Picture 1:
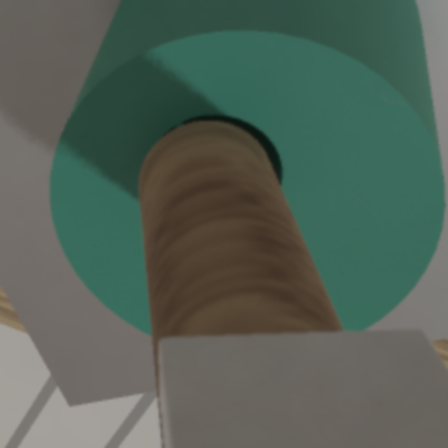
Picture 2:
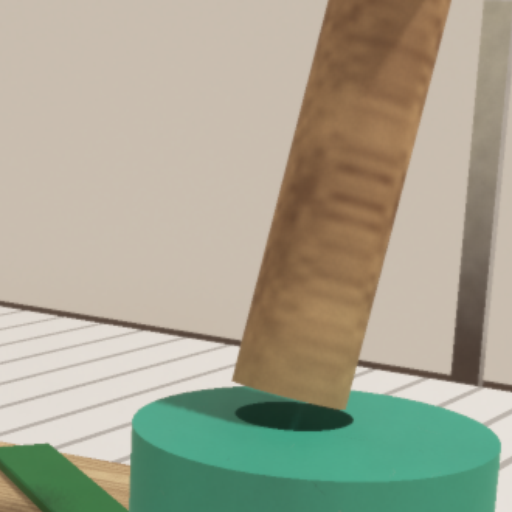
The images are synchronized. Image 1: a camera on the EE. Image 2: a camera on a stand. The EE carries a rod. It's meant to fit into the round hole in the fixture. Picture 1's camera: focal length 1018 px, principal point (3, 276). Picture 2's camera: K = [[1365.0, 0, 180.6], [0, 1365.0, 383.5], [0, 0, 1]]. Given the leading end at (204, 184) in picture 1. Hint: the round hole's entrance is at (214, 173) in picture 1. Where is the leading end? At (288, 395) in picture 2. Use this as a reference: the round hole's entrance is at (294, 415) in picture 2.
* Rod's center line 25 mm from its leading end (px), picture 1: (219, 242)
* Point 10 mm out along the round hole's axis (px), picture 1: (209, 203)
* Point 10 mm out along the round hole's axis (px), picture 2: (297, 365)
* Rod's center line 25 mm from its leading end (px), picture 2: (320, 270)
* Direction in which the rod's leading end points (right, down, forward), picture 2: [-0.24, 0.97, 0.06]
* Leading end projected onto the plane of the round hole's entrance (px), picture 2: (287, 415)
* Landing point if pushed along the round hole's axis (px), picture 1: (207, 172)
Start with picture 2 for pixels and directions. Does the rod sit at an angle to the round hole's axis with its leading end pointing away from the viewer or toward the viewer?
Toward
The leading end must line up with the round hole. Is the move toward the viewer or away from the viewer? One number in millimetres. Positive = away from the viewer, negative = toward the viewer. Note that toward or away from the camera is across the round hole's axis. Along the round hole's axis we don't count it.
-0.1
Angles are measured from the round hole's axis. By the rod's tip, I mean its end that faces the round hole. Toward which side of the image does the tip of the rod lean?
Left
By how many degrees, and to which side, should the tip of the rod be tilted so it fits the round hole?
10.8° to the right
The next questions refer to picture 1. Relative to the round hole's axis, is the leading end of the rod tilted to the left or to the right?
Left
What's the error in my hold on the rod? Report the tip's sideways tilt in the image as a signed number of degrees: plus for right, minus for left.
-9.1°
